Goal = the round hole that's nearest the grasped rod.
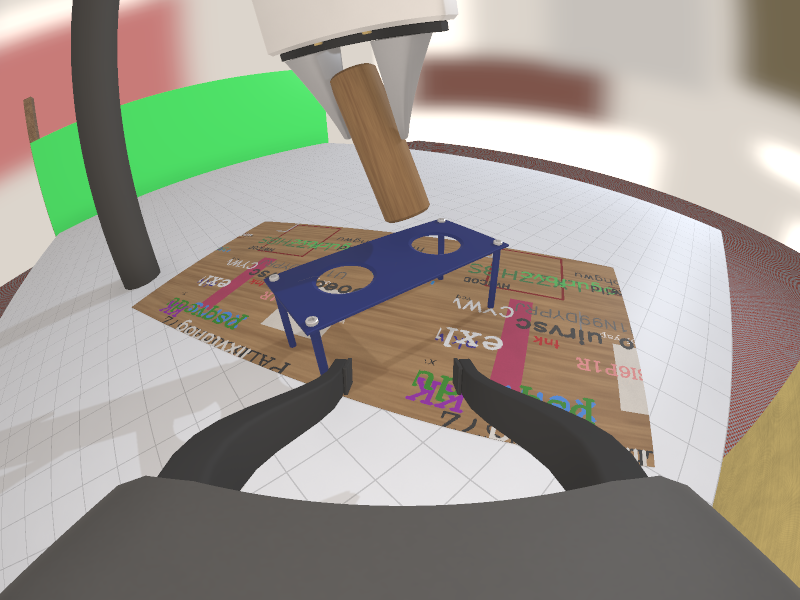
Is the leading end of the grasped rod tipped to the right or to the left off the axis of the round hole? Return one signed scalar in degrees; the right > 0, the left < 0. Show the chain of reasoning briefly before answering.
Leading end at [408, 214]
50 mm back along its center line: [380, 143]
If it were straight, that would be at [405, 138]
The difference has a component of 26.2 px to the left
At about 1.62 px/mm, that's 26.2 / 1.62 = 16.2 mm
Its upper end leans asin(16.2 / 50) = 19° that way, so its leading end points to the right
=> +19

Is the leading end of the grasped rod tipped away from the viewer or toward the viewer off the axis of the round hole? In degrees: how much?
toward, 8°

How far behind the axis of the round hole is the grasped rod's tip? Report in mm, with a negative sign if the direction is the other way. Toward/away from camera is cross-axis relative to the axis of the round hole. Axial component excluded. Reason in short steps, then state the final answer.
Leading end at [408, 214], round hole at [436, 242]
Gap along the axis ≈ 16.9 mm
Pushed straight in, it lands at [409, 238]
Its miss has a component of 4.4 px away from the viewer
Scale that way ≈ 0.6 px/mm
Offset = 4.4 / 0.6 = 7.3 mm
=> +7.3
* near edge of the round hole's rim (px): [437, 253]
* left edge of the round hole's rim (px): [411, 242]
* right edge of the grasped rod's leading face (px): [428, 208]
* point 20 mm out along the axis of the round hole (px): [436, 213]
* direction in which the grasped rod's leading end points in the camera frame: [0.35, 0.85, 0.40]
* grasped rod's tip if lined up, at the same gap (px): [436, 218]
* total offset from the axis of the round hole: 19.3 mm
